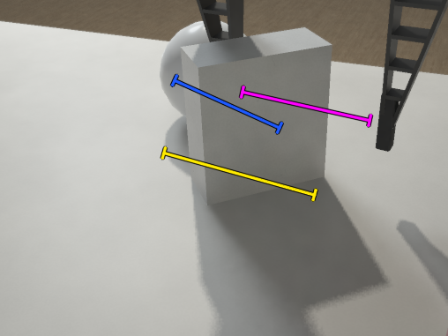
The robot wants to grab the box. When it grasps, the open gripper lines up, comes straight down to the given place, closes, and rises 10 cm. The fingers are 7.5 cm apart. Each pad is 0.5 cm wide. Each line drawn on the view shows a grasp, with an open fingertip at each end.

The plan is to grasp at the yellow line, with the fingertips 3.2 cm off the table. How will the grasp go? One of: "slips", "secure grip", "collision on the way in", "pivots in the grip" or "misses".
misses
